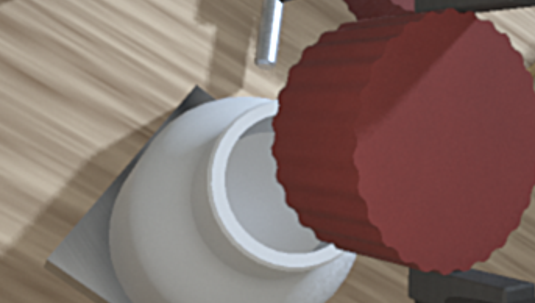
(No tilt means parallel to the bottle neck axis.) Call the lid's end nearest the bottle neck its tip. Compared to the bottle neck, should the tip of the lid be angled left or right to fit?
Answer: Right.
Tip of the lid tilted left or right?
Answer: Left
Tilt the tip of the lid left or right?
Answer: Right
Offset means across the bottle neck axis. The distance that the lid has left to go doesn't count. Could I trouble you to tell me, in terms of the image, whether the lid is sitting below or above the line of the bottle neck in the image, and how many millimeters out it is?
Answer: Above, 2.6 mm
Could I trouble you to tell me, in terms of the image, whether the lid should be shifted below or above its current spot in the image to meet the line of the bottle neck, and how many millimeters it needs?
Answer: Below, 2.6 mm
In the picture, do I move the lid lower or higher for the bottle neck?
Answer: Move it lower in the picture.
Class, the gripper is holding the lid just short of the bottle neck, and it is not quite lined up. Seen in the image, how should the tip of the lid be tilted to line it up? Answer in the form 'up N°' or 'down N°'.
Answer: down 15°
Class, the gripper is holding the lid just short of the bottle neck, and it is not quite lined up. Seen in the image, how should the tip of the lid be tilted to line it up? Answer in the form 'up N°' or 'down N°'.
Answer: down 15°
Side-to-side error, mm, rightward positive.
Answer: 4.4 mm
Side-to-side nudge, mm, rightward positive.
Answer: -4.4 mm
